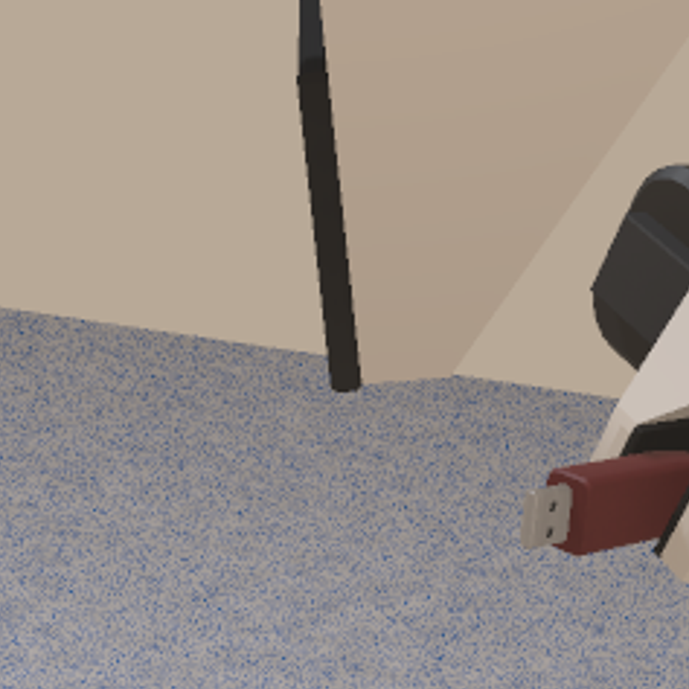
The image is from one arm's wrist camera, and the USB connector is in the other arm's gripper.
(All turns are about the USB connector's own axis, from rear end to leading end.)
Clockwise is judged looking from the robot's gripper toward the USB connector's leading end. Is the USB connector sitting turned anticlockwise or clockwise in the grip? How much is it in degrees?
23° clockwise
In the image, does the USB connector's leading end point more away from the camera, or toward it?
Toward
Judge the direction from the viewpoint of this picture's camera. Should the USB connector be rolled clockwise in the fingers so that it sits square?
Yes
